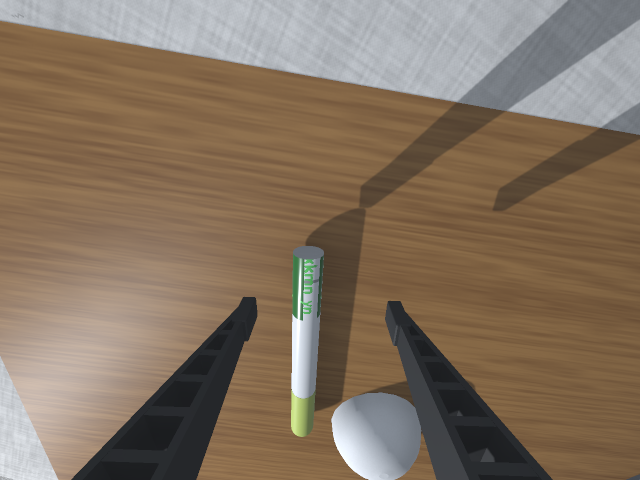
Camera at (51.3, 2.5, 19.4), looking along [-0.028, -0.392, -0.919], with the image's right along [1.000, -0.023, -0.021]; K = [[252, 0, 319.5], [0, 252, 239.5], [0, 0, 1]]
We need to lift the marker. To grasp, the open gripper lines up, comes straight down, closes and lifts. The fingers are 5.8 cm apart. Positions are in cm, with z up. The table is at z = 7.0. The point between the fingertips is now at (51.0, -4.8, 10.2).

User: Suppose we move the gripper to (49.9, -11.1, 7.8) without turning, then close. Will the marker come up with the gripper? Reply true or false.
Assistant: true
